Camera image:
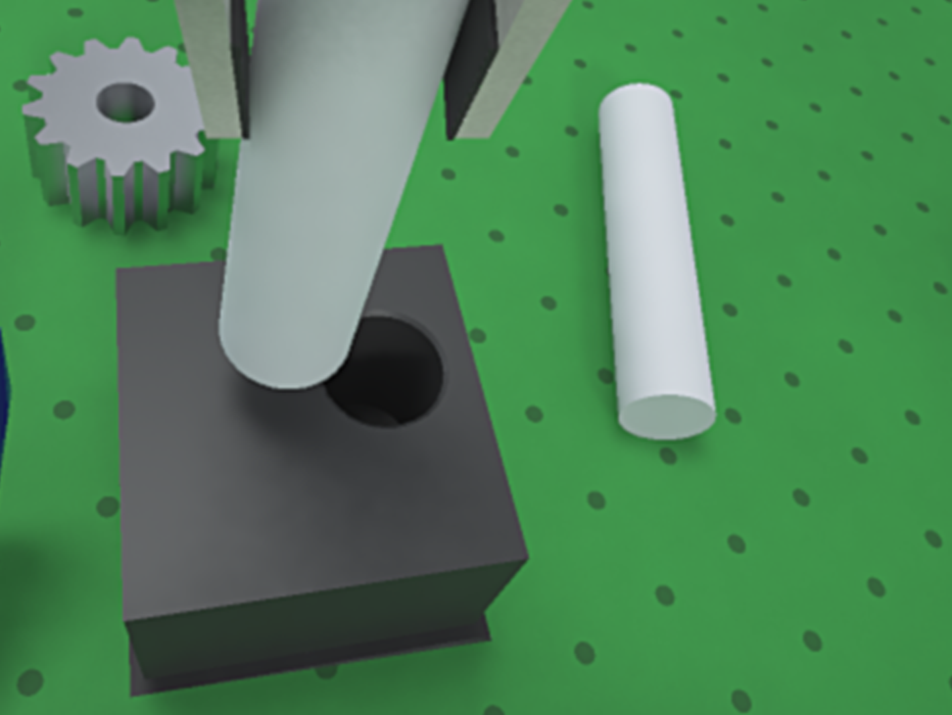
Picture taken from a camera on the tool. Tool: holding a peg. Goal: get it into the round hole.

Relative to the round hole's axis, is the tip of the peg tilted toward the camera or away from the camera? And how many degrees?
toward, 1°

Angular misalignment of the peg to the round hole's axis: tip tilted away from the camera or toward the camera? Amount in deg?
toward, 1°

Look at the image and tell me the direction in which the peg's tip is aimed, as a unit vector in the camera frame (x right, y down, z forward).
[-0.20, 0.59, 0.78]

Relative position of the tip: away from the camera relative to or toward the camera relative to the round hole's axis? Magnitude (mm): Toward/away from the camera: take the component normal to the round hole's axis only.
toward, 5 mm

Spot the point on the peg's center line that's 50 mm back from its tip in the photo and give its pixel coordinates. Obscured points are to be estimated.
(333, 121)

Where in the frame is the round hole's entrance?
(382, 366)

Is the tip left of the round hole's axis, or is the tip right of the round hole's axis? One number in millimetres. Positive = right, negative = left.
-18

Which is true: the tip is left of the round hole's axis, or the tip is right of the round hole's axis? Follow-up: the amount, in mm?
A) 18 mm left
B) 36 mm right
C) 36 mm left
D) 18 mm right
A

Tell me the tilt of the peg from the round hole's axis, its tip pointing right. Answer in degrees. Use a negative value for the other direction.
-4

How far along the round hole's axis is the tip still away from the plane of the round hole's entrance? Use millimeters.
15 mm

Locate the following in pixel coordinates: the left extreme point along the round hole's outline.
(321, 355)

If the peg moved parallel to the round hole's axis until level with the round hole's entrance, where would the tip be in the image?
(281, 371)

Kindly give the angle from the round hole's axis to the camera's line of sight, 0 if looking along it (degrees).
30°

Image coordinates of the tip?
(285, 329)

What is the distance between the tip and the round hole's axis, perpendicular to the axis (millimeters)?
19 mm
